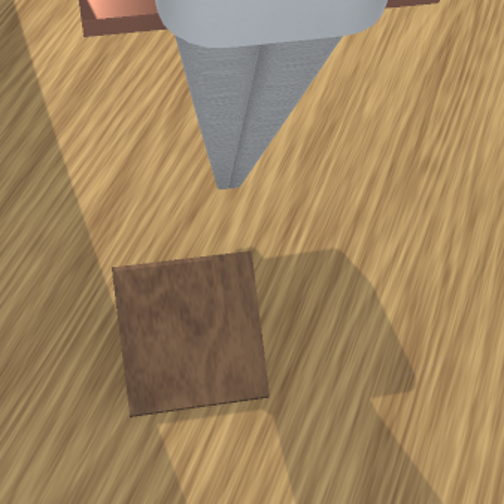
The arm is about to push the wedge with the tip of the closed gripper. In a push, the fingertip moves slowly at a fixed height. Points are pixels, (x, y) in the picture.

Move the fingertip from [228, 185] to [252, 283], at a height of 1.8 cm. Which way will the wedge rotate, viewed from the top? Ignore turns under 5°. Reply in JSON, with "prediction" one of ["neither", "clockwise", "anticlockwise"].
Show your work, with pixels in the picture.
In the picture, it goes mostly down.
The center of mass is at [187, 320]. Projected to the push's height, it's at [188, 312].
The push's line passes right of the center of mass.
Pushing down, right of the center of mass, turns it clockwise.
Answer: {"prediction": "clockwise"}
